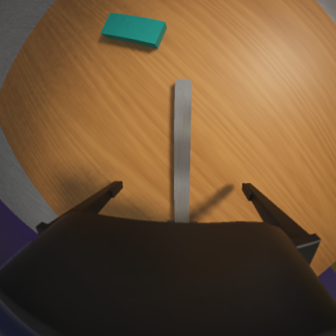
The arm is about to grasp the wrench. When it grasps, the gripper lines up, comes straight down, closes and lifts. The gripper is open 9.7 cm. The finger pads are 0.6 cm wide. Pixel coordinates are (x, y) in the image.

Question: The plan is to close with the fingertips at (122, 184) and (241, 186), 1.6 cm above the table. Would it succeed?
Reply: No.
